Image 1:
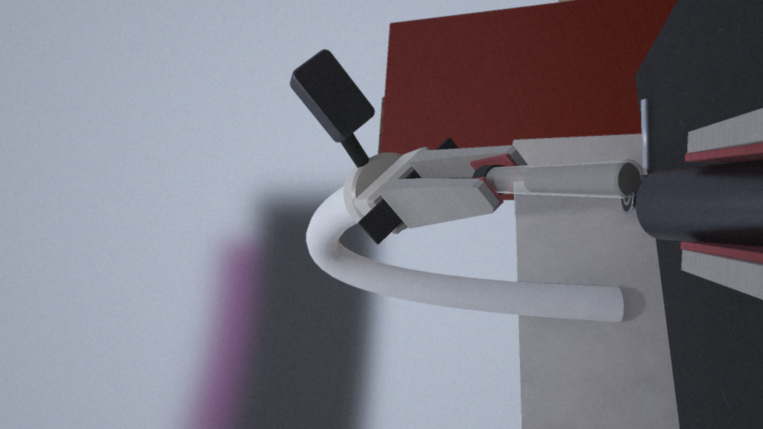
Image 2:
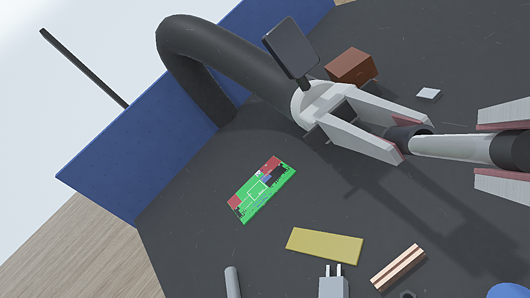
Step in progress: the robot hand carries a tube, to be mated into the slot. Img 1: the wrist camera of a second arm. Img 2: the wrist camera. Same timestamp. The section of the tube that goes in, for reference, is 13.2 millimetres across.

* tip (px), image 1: [631, 178]
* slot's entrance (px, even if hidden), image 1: [662, 204]
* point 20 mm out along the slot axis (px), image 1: [611, 205]
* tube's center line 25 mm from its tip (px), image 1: [574, 179]
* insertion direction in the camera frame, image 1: [0.28, 0.01, -0.96]
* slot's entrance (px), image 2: [423, 140]
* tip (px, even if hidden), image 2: [417, 145]
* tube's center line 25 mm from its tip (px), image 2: [438, 146]
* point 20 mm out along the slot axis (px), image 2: [441, 139]
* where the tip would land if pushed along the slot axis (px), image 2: [410, 145]
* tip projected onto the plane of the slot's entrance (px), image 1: [655, 176]

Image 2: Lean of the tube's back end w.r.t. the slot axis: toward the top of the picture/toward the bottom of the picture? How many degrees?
1 degree down

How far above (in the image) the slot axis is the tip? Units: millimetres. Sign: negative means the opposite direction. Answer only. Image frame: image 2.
-3

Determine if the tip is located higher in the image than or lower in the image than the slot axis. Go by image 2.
lower

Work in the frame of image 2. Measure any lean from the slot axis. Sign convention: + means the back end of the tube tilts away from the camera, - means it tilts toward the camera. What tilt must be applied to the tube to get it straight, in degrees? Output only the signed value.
+4

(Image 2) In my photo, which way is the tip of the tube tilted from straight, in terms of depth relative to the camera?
Away from the camera

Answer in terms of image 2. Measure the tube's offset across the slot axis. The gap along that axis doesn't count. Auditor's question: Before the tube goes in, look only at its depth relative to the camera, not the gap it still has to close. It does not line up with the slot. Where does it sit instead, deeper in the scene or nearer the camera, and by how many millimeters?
Nearer the camera, 9 mm
